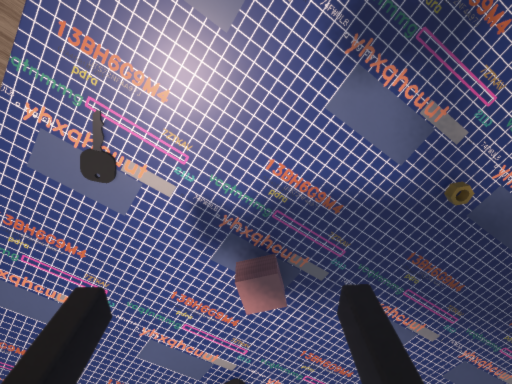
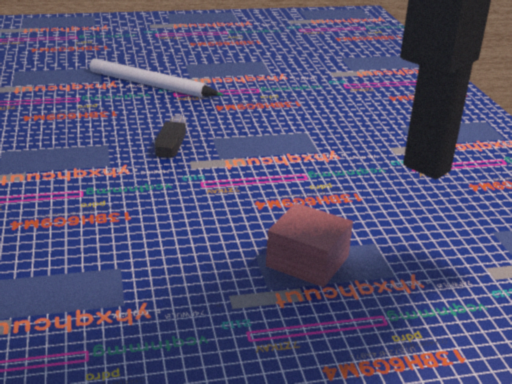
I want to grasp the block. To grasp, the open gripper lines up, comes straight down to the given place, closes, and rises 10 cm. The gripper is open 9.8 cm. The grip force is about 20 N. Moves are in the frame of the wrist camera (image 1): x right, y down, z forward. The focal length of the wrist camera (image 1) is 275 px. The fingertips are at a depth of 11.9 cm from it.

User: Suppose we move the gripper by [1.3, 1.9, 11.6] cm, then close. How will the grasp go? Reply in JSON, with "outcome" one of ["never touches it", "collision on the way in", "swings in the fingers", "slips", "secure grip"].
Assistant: {"outcome": "secure grip"}

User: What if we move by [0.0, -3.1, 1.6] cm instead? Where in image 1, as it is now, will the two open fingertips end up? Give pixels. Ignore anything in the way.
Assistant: [128, 224] and [329, 223]

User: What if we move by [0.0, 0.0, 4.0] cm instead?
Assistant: [147, 273] and [317, 271]
